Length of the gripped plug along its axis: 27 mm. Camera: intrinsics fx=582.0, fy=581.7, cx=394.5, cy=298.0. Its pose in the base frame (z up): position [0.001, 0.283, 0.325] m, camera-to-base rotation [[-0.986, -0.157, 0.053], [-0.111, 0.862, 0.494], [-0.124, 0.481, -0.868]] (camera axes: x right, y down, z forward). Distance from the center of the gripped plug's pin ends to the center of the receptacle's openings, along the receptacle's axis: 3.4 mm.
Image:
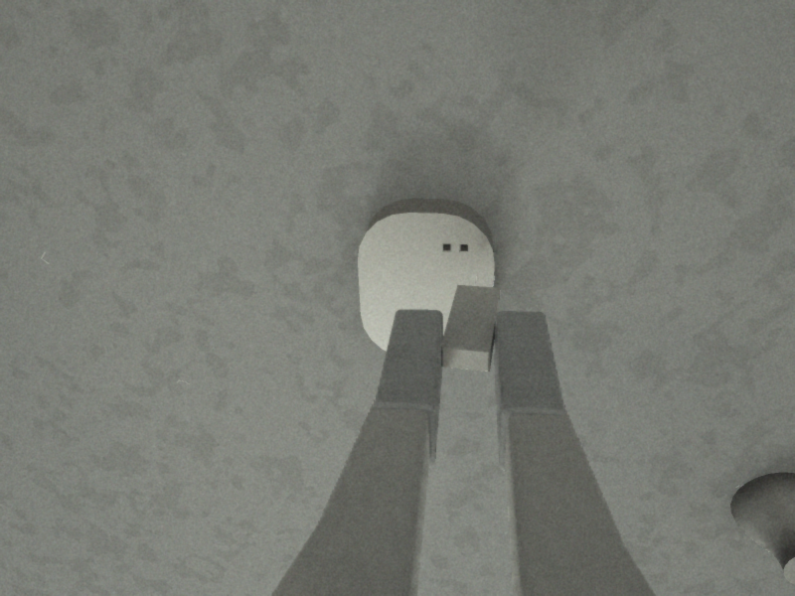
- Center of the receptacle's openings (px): [455, 248]
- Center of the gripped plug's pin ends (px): [482, 277]
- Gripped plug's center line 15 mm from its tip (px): [473, 319]
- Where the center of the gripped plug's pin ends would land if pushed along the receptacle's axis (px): [482, 269]
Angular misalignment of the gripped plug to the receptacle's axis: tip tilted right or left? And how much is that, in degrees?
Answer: 6 degrees right
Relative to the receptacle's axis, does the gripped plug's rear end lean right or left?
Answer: Left
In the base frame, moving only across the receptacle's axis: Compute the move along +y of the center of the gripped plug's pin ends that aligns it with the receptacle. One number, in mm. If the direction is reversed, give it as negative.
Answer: -4
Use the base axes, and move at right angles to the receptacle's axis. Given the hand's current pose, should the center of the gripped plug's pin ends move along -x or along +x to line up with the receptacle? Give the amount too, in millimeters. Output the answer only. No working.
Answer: 6 mm +x
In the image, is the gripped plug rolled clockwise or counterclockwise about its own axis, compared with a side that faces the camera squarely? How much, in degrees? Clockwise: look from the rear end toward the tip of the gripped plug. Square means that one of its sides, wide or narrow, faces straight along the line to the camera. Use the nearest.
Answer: 9 degrees counterclockwise
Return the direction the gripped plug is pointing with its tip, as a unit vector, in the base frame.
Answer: [-0.10, -0.09, -0.99]
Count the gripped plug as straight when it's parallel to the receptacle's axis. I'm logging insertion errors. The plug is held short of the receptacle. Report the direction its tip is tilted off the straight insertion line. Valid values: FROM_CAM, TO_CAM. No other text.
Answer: TO_CAM
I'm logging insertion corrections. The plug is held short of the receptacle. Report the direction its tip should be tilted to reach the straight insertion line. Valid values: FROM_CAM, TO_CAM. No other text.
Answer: FROM_CAM
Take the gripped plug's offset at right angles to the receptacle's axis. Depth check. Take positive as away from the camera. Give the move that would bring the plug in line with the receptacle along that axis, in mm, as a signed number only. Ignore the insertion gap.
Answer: -5
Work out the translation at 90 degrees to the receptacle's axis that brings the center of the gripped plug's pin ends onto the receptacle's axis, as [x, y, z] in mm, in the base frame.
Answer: [6.2, -3.8, 0.0]
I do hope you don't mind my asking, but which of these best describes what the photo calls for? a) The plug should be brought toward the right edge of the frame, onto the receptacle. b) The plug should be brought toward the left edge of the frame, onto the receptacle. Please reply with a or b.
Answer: b
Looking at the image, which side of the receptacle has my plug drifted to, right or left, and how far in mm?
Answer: Right, 6 mm
